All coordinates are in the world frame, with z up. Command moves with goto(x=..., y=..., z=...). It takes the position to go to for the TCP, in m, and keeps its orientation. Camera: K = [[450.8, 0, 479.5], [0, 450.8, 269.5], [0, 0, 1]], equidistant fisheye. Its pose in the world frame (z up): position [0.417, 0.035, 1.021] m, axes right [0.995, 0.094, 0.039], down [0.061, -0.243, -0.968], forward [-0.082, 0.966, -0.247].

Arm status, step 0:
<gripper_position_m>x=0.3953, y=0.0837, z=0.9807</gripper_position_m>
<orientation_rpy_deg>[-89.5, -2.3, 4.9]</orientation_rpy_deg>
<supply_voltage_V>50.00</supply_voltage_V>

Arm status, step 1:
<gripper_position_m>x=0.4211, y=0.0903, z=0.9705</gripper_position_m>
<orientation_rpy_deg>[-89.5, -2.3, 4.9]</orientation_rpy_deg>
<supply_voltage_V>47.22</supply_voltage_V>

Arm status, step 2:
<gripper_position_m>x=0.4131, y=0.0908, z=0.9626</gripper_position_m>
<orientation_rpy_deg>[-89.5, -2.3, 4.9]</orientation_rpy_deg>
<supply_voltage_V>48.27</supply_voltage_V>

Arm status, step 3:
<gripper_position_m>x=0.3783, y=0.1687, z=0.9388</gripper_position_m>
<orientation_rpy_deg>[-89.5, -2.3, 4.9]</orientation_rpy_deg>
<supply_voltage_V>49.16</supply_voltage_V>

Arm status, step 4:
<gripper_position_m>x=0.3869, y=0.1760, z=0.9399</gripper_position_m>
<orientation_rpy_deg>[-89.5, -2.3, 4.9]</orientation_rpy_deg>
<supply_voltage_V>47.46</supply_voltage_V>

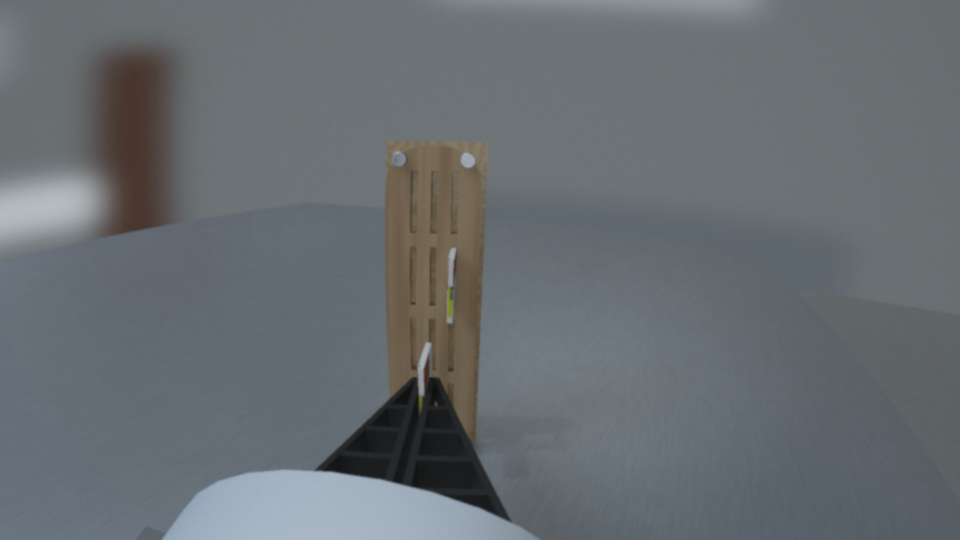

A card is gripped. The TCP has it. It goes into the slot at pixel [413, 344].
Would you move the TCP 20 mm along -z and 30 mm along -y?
goto(x=0.3869, y=0.1460, z=0.9199)
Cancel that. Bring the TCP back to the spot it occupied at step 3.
goto(x=0.3783, y=0.1687, z=0.9388)
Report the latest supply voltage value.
47.46 V
